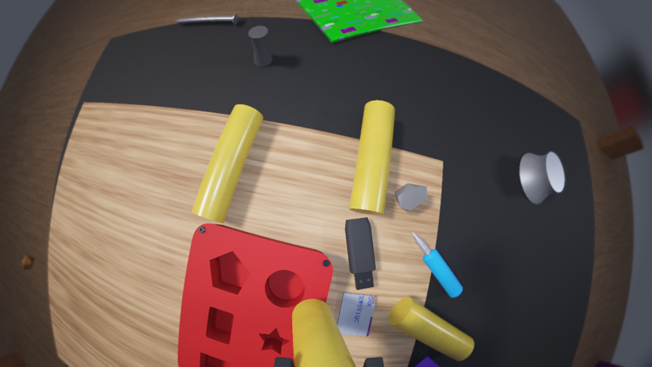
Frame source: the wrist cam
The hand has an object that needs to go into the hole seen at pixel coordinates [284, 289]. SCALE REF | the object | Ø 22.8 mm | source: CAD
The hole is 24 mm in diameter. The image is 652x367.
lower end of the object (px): (312, 316)
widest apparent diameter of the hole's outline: 40 px
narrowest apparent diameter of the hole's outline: 37 px
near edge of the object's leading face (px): (313, 298)
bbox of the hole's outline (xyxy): [264, 270, 304, 307]
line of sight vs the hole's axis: 15 degrees
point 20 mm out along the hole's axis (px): (281, 298)
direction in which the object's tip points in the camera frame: [-0.16, 0.09, 0.98]
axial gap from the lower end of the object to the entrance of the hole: 8.2 mm
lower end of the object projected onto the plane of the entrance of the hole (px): (311, 311)
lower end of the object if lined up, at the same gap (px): (283, 292)
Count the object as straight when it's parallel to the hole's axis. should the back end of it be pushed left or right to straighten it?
left
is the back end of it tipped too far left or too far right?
right
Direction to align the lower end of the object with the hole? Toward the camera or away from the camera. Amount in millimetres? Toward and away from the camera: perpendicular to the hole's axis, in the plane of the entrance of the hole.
toward, 13.4 mm
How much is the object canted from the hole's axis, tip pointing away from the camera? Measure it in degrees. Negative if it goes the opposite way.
-5
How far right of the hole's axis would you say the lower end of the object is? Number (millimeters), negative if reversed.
16.8
